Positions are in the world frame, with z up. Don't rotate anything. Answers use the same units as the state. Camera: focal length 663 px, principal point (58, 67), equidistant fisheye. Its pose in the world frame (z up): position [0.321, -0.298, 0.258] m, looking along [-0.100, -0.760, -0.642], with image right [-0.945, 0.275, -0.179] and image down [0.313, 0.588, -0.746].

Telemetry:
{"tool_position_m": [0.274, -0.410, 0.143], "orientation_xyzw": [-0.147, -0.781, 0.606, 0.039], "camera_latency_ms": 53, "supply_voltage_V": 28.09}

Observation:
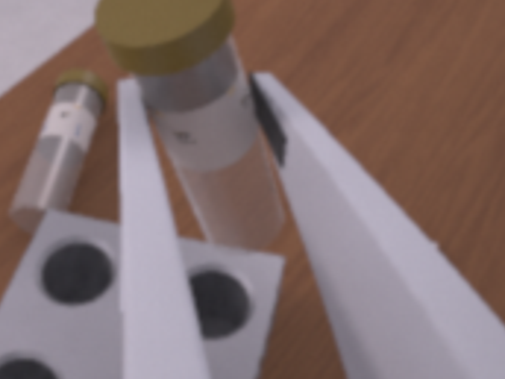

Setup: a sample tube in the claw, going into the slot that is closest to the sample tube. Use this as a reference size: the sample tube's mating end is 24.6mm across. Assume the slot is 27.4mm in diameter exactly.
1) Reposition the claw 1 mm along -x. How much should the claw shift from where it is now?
[-0.001, 0.000, 0.000]
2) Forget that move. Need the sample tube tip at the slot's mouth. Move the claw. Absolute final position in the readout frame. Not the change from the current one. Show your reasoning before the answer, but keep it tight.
Now at [0.274, -0.410, 0.143]
Move by [0.011, 0.000, -0.041]
x: 0.274 + 0.011 = 0.285
y: -0.410 + 0.000 = -0.410
z: 0.143 - 0.041 = 0.102
Answer: [0.285, -0.410, 0.102]
